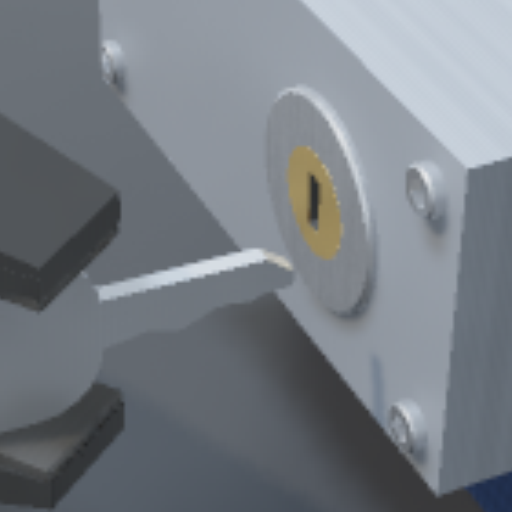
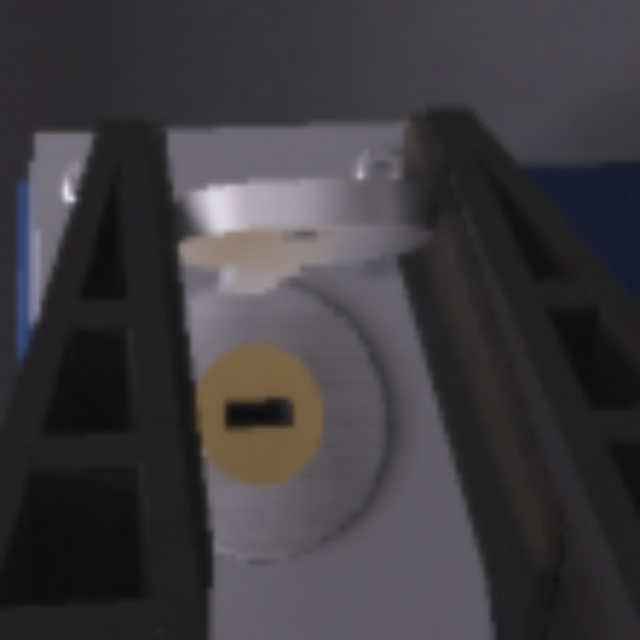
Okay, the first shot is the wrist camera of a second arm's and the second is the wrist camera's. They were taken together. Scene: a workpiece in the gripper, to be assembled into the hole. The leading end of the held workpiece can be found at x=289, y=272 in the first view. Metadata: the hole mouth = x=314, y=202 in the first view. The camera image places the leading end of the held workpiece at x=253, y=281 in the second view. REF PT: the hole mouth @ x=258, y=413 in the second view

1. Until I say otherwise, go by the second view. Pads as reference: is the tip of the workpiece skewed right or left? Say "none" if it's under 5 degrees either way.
none

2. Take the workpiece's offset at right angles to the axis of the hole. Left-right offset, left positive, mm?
1.3 mm

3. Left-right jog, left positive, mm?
-1.3 mm

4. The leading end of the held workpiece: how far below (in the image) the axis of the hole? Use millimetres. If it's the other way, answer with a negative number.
-10.4

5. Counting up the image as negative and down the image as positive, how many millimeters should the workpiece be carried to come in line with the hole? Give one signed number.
+10.4 mm

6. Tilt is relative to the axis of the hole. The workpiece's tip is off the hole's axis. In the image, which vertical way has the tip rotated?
Up

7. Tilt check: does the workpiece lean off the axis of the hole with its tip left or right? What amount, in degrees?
1 degree right
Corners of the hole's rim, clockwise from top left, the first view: x=309, y=171, x=320, y=183, x=318, y=234, x=308, y=222
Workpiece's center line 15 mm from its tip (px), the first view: x=150, y=307
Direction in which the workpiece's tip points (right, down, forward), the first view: [0.93, -0.26, 0.27]
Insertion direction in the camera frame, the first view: [0.92, -0.29, 0.28]
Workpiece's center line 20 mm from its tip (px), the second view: x=280, y=247
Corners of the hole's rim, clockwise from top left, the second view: x=223, y=401, x=292, y=398, x=294, y=425, x=225, y=429
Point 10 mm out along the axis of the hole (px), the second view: x=273, y=402
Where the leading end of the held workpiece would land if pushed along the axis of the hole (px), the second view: x=242, y=296
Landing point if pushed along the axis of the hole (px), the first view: x=361, y=250

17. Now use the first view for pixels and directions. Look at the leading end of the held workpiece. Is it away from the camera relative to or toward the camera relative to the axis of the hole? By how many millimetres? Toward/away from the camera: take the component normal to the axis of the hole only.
8.5 mm toward

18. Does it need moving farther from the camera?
Yes.
